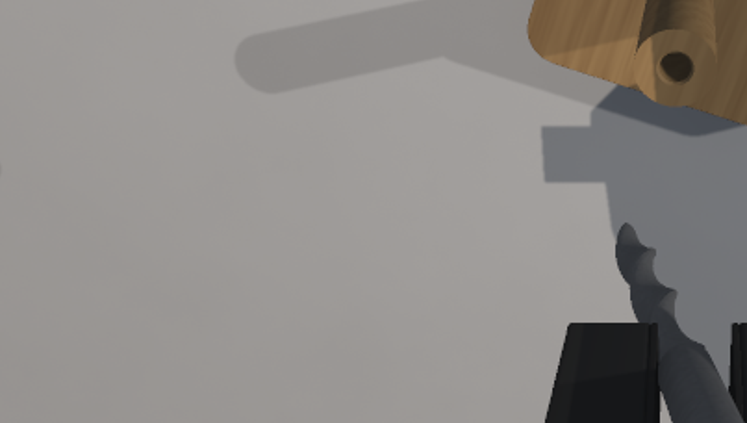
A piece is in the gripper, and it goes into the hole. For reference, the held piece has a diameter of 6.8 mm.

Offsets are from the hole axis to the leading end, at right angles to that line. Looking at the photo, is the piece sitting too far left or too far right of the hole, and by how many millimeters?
Too far left, 5.2 mm
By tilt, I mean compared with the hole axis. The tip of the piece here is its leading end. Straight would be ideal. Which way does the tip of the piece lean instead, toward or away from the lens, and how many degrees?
Away from the lens, 18°
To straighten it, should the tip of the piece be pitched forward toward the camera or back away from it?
The tip should be pitched forward toward the camera.
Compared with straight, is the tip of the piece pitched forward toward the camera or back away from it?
The tip is pitched back away from the camera.
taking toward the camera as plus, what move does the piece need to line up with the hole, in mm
+16.2 mm
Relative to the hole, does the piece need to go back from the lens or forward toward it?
Forward toward the lens, 16.2 mm.
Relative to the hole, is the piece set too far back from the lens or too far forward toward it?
Too far back from the lens, 16.2 mm.
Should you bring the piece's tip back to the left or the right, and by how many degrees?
The right, 11°
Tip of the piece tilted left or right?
Left
